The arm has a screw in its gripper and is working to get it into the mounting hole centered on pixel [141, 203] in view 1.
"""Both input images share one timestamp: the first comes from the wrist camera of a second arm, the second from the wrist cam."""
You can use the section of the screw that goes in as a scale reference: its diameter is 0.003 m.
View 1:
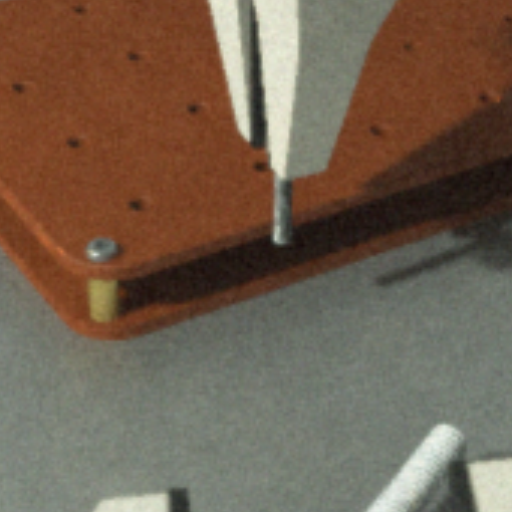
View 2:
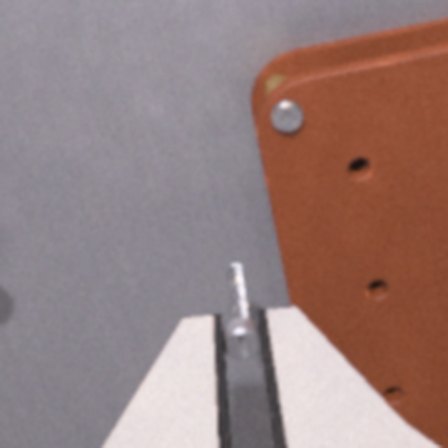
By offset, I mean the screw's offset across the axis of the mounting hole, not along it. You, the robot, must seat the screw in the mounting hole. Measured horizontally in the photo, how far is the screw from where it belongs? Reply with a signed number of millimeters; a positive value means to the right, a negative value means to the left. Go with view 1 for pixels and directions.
+24 mm
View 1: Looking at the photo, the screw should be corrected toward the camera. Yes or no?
No
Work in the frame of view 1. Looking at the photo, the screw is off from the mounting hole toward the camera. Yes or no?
Yes
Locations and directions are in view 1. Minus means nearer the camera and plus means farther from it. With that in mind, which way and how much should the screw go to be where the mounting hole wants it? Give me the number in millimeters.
+14 mm
